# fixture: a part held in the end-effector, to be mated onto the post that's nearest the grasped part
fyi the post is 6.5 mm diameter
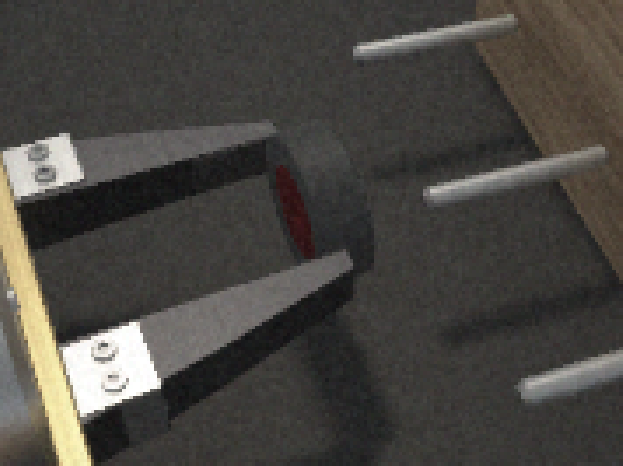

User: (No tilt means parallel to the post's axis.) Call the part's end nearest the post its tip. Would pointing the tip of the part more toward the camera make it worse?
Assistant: No
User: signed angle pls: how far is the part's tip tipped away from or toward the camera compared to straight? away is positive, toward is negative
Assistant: +5°
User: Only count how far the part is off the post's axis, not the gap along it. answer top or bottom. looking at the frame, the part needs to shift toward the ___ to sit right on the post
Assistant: bottom
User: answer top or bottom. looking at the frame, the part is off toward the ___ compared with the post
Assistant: top
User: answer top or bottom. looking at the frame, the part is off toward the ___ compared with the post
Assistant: top
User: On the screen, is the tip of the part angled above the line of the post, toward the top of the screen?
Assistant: Yes
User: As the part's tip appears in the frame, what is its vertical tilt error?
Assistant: Tip tilted up
